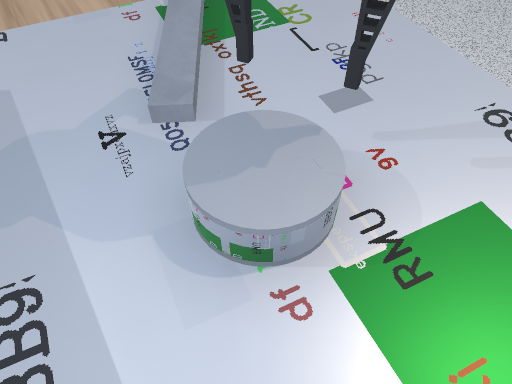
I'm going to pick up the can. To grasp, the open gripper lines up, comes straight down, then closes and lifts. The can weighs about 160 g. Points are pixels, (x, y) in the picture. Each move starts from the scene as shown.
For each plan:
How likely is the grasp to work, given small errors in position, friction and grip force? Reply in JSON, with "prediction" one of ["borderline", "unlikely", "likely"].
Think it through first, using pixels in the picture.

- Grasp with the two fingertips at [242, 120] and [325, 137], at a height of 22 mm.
Way in: clear.
The fingers overlap it by 13 mm from their tips.
They meet a corner or a slope.
That's too steep for friction to hold.
Answer: {"prediction": "unlikely"}

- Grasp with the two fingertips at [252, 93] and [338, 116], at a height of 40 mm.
Way in: clear.
Between the pads: nothing. They close 5 mm short of it.
Answer: {"prediction": "unlikely"}
